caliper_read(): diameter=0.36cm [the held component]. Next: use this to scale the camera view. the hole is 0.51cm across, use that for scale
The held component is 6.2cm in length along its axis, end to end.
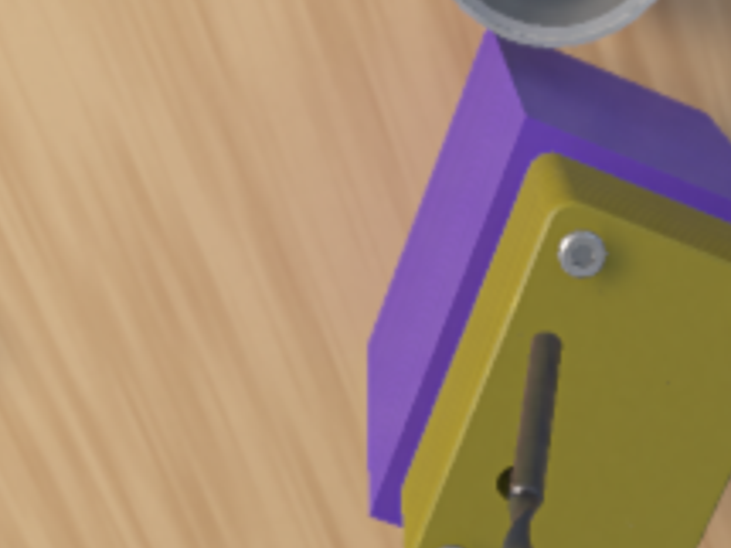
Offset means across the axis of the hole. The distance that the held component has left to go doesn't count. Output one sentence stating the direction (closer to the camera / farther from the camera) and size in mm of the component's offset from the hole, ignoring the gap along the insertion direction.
The component is 25 mm closer to the camera.
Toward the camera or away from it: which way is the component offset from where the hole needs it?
Toward
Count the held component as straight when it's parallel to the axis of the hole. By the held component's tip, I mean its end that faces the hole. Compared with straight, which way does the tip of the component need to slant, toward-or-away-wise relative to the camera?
Away from the camera
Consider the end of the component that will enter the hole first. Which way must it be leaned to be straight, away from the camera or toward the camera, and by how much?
Away from the camera, 15°
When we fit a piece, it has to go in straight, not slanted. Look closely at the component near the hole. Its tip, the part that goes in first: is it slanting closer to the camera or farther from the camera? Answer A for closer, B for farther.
A
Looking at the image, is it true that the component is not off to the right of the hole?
No
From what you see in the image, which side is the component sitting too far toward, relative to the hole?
The right
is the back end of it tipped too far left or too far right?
left
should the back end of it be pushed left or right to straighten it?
right
